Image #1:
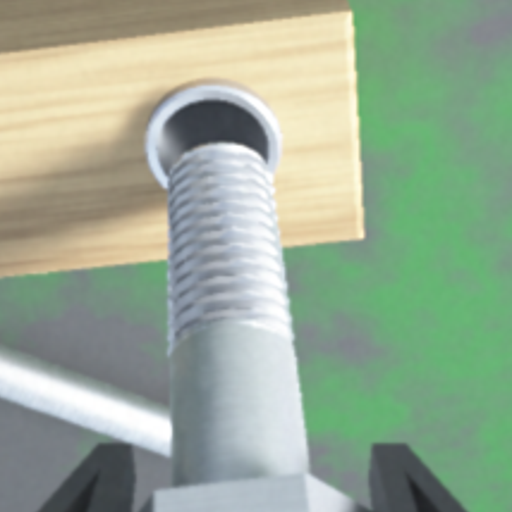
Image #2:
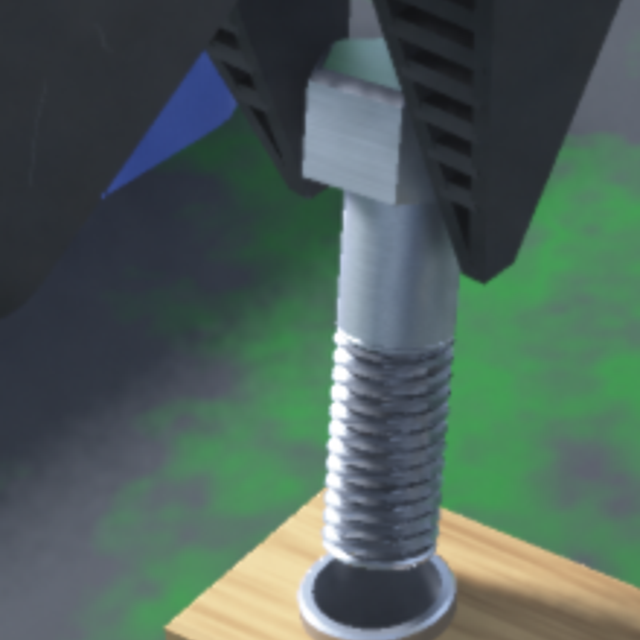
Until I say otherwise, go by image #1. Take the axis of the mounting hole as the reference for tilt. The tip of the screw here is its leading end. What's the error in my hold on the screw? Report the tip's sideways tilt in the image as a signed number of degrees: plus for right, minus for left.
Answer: -5°
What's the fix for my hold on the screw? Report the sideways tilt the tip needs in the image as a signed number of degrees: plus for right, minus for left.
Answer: 5°
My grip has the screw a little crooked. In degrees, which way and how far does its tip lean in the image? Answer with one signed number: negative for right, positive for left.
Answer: 5°
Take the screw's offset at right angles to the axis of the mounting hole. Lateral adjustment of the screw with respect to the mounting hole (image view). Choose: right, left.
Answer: Left
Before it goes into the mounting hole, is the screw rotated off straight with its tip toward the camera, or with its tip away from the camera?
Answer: It's rotated with its tip toward the camera.
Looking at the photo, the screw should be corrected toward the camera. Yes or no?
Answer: Yes
